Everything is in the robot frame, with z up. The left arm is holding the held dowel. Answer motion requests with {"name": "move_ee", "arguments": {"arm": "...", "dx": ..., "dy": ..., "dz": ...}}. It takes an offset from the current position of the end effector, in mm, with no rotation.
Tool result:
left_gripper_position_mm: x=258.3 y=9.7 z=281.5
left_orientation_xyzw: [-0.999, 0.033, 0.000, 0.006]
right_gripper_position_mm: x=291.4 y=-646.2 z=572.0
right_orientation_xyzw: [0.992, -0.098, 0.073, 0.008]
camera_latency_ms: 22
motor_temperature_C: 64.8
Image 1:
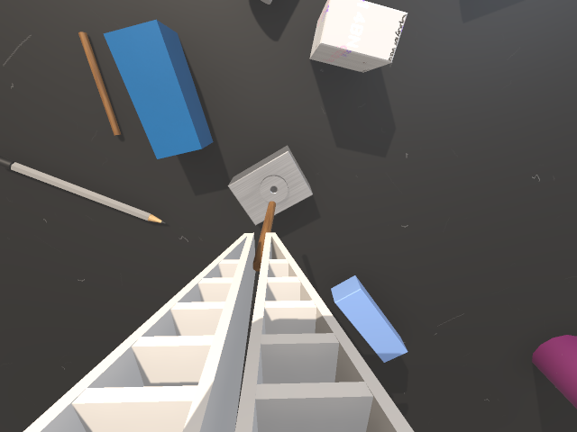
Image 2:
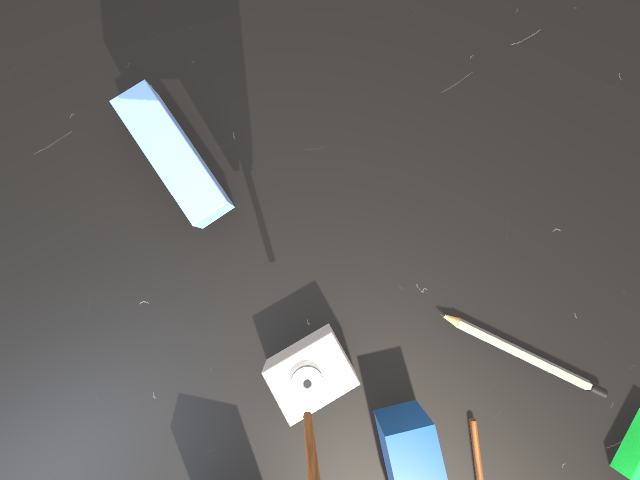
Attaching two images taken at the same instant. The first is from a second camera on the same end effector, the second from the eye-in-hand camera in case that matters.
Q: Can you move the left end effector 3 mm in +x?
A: {"name": "move_ee", "arguments": {"arm": "left", "dx": 3.0, "dy": 0.0, "dz": 0.0}}
